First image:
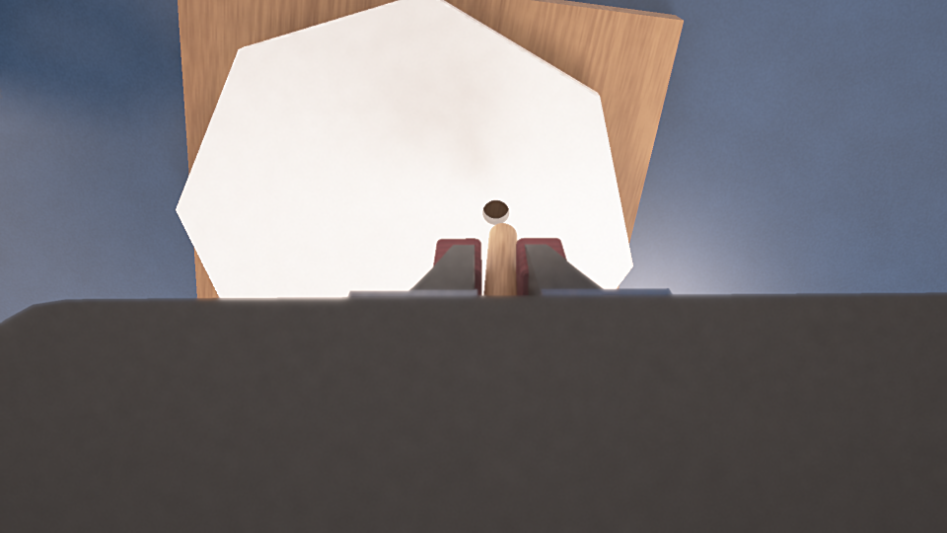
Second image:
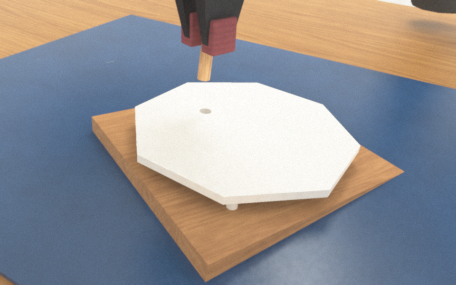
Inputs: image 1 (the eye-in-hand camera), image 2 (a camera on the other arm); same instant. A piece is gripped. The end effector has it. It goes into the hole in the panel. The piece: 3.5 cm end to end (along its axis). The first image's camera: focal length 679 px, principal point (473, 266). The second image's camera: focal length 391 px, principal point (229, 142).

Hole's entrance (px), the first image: (495, 212)
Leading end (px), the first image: (503, 235)
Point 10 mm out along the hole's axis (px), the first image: (495, 227)
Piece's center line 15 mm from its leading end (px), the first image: (501, 266)
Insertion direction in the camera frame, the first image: [0.03, -0.44, 0.90]
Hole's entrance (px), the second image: (205, 111)
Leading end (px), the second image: (203, 78)
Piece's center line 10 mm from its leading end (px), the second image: (205, 60)
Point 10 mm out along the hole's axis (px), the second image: (206, 94)
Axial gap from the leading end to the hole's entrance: 19.0 mm
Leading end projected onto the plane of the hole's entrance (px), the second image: (201, 110)
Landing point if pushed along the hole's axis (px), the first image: (502, 206)
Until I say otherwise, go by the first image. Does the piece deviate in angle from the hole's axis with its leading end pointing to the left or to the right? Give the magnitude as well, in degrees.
2° right
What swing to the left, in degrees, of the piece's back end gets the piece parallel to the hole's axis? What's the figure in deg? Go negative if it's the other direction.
-2
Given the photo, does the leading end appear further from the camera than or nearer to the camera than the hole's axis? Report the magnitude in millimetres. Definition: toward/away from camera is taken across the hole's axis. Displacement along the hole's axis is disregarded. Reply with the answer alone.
1.7 mm nearer
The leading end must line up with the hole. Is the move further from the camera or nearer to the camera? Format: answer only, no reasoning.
Further
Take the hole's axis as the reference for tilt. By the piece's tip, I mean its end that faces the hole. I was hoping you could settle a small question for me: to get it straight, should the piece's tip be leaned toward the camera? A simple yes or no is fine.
No
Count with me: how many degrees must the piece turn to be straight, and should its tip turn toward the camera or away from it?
3 degrees, away from the camera.
